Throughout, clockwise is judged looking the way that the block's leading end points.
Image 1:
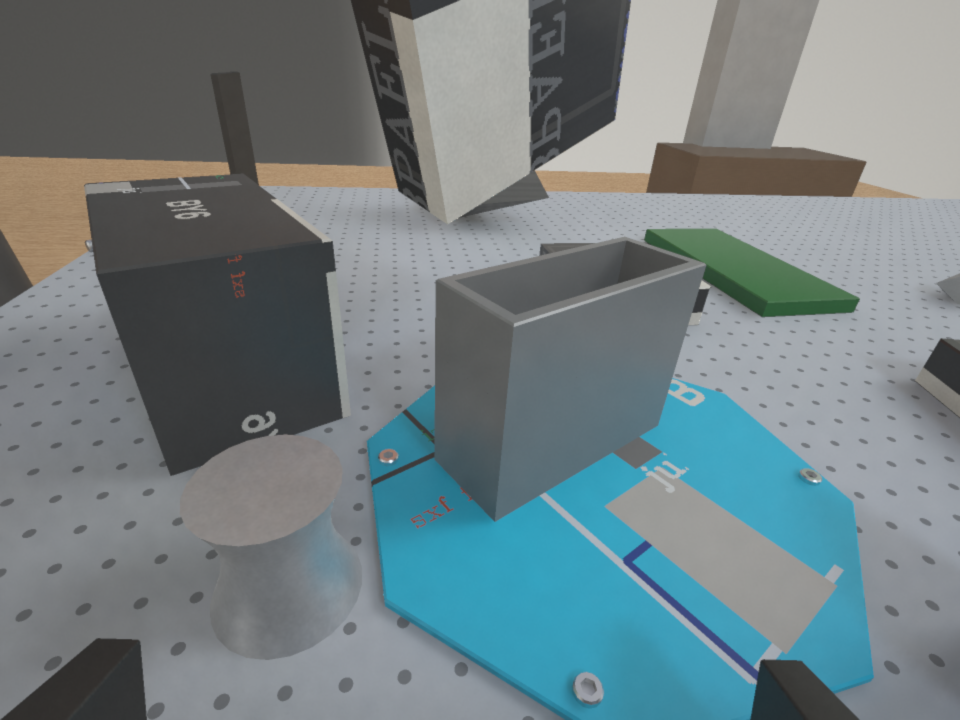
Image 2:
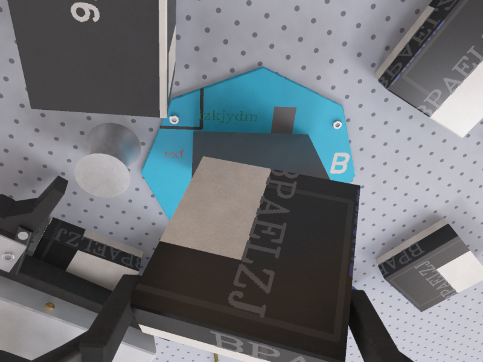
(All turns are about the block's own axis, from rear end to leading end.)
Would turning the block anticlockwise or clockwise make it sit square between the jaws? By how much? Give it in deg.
Clockwise, 4 degrees
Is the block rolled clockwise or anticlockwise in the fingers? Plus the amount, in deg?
Anticlockwise, 4 degrees
